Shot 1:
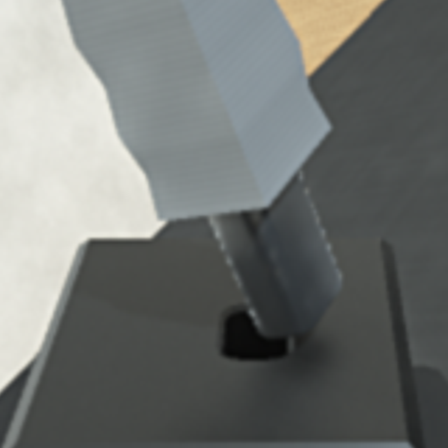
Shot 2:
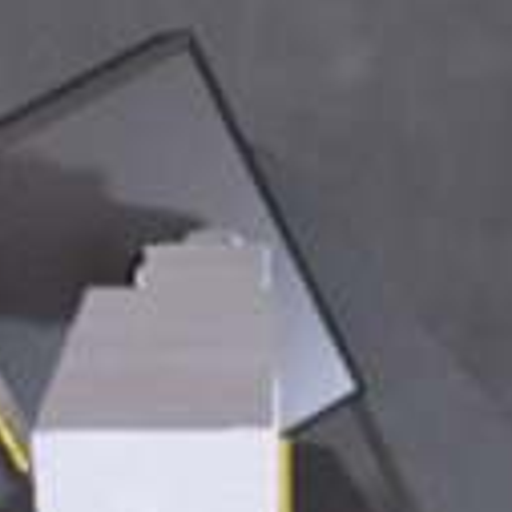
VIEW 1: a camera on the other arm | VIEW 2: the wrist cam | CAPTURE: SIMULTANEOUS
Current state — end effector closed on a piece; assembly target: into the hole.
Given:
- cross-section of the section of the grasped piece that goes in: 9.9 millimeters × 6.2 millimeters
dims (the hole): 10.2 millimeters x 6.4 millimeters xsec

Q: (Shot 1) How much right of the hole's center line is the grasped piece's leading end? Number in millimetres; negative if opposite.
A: +4.6

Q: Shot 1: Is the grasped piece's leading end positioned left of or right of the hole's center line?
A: Right

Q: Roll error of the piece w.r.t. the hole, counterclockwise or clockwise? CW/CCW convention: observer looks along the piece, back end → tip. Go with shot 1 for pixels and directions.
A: Clockwise

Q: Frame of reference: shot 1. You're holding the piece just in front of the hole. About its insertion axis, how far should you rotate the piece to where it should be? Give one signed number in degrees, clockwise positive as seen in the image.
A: -25°

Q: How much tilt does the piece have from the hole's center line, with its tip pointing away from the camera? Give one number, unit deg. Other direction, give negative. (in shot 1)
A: +1

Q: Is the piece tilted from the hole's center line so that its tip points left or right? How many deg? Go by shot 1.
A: Right, 20°

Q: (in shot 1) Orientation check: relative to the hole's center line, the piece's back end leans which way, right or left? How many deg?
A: Left, 20°
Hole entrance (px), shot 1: (255, 330)
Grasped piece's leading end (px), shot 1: (302, 308)
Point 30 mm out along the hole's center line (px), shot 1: (248, 16)
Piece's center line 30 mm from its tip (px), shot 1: (177, 10)
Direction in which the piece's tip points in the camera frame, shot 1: [0.34, 0.78, 0.52]
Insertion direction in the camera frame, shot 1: [0.00, 0.84, 0.54]
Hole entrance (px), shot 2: (171, 297)
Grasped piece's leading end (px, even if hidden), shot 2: (214, 276)
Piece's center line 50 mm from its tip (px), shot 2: (189, 453)
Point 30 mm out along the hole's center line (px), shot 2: (255, 331)
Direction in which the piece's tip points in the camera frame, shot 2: [-0.01, -0.39, 0.92]
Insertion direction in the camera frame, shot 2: [-0.32, -0.22, 0.92]
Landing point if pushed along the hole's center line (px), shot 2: (208, 274)
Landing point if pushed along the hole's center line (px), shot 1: (302, 330)
